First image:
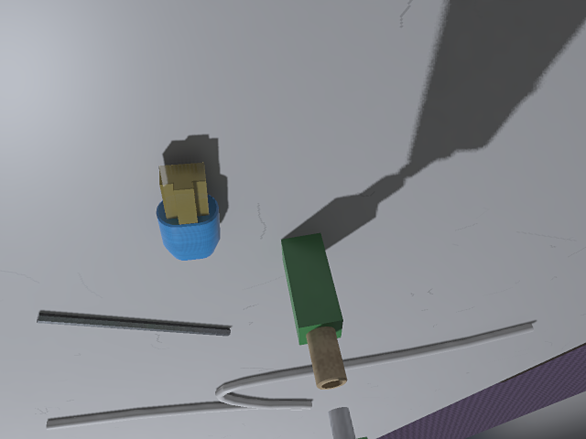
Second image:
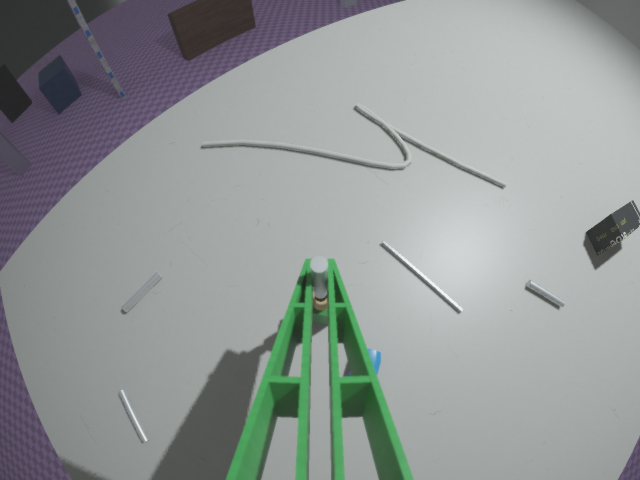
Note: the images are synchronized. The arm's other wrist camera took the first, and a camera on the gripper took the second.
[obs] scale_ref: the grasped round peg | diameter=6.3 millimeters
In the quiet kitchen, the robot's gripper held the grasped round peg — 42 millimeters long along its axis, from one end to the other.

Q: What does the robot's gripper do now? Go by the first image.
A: It's lined up and straight, so push it straight in.
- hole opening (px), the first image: (332, 384)
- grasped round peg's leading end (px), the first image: (338, 410)
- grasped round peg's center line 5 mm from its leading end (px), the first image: (342, 428)
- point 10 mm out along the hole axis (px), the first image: (339, 418)
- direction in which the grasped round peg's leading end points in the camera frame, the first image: [-0.18, -0.79, 0.58]
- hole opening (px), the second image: (320, 295)
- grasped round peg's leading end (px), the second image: (320, 292)
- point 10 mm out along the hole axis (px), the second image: (320, 290)
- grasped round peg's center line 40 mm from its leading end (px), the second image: (319, 265)
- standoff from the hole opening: 7.7 mm
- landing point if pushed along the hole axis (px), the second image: (320, 295)
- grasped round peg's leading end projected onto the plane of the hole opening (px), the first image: (332, 384)
